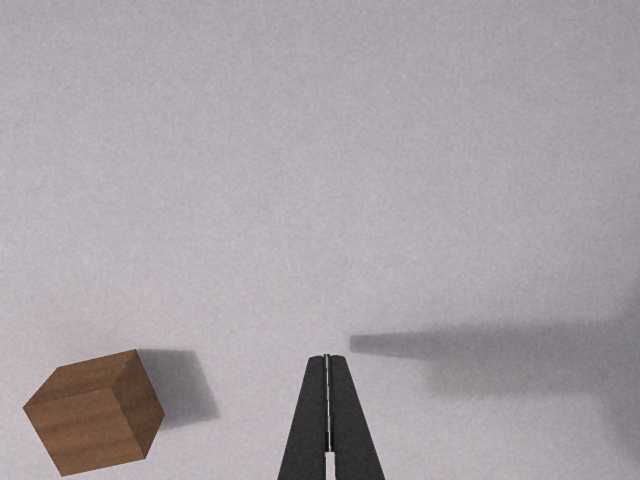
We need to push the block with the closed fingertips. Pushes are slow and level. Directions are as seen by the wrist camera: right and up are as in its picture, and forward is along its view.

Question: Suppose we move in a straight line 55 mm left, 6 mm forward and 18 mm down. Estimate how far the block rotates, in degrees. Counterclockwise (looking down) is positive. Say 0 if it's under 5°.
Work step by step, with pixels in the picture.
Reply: The push goes from (327, 362) to (104, 429).
In the picture, it goes mostly left.
The center of mass is at (99, 411).
The push's line passes below the center of mass.
Pushing left, below the center of mass, turns it clockwise.
Answer: -33
